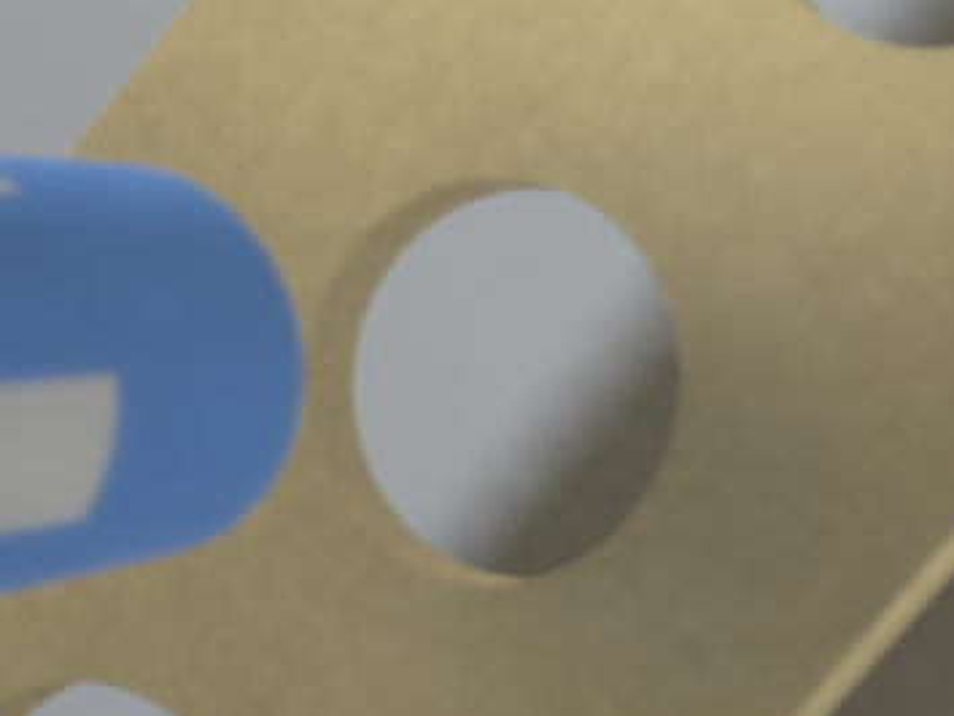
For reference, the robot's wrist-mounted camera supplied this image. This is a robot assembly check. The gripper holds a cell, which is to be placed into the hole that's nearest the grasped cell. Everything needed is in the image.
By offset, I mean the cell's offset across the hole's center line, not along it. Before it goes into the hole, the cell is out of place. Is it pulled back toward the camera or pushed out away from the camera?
Pushed out
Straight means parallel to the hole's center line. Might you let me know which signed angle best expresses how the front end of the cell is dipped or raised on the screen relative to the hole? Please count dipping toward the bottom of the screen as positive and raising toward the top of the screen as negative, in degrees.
-6°
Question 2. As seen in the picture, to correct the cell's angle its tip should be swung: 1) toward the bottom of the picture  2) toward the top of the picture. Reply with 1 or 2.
1
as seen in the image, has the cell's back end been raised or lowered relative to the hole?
it's been lowered.
